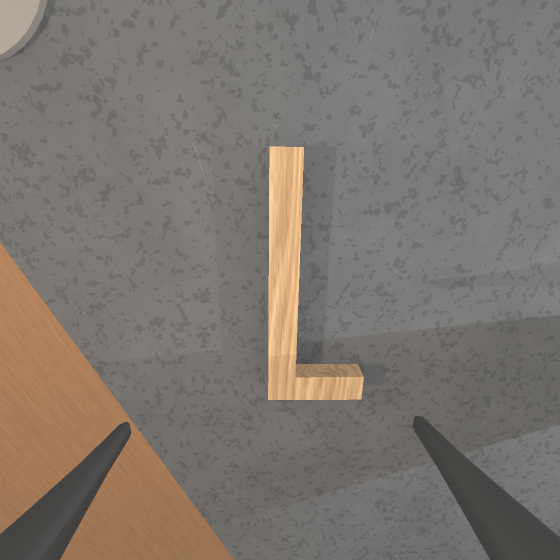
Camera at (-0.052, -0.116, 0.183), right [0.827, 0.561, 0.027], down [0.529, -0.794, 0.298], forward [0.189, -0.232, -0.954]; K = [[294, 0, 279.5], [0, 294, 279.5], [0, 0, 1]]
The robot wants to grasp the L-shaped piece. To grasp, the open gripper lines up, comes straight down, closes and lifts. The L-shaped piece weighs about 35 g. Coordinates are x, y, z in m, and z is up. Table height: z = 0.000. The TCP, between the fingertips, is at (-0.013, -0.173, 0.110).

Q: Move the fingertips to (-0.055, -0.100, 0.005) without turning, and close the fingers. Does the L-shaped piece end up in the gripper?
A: Yes.

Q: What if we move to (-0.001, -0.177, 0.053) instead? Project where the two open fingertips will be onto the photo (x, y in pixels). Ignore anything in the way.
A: (202, 355) and (374, 352)

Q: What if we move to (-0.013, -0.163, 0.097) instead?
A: (161, 377) and (416, 372)
